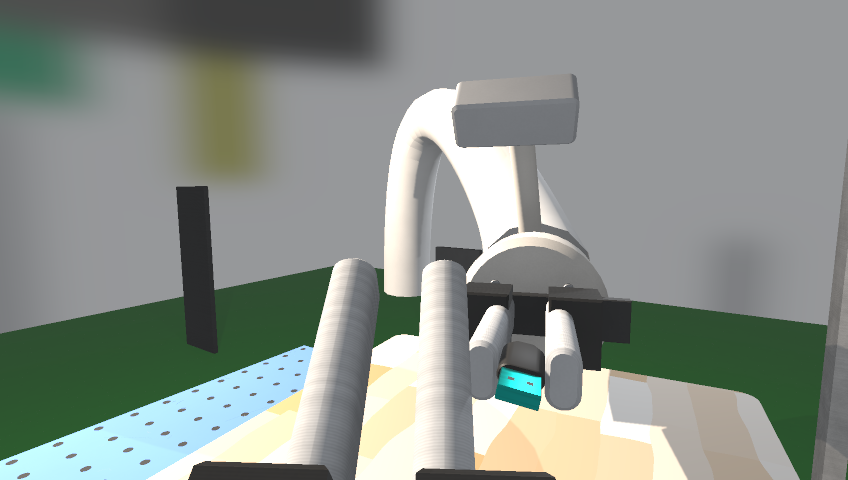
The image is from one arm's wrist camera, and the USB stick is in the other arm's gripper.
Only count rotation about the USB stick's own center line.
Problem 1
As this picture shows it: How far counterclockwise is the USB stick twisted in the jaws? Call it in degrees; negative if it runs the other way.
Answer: -10
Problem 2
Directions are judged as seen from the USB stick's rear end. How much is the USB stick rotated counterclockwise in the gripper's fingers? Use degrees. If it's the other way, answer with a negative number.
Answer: +10
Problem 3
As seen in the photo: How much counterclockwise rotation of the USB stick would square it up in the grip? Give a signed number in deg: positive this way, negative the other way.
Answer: +10
